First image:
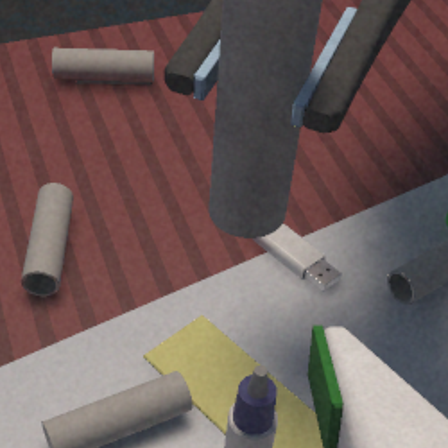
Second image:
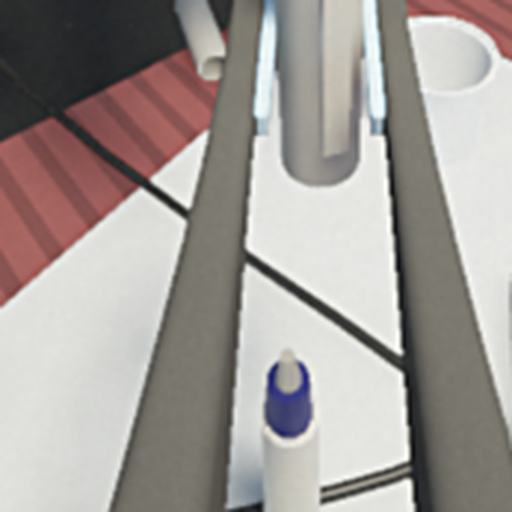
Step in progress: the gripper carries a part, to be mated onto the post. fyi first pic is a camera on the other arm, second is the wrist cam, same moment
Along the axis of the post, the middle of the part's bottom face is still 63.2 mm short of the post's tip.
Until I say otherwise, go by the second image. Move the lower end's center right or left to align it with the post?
left
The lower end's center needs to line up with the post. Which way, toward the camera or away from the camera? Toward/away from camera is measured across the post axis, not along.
toward
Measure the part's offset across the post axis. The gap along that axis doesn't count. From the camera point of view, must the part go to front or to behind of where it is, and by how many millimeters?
To front, 4 mm
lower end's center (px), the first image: [247, 211]
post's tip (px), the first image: [260, 370]
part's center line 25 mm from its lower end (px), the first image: [257, 121]
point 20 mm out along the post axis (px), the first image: [268, 327]
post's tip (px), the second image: [287, 355]
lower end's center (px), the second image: [320, 157]
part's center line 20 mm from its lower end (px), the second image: [320, 86]
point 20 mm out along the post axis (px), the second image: [286, 303]
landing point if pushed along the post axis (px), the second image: [320, 338]
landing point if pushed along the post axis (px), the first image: [228, 372]
